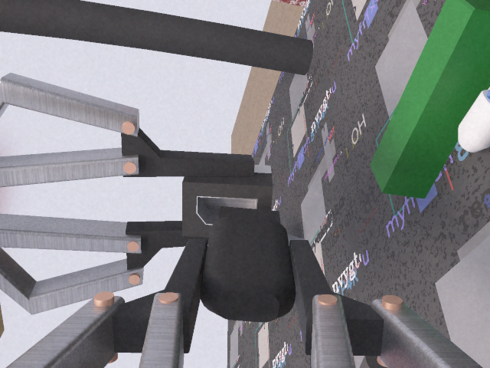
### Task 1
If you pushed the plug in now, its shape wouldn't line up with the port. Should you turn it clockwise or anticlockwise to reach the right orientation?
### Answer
Turn it anticlockwise.

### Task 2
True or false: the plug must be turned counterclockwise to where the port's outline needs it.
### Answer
True

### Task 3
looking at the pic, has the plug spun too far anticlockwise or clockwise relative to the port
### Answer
clockwise

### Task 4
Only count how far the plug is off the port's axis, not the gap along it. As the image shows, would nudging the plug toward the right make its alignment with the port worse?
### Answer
Yes
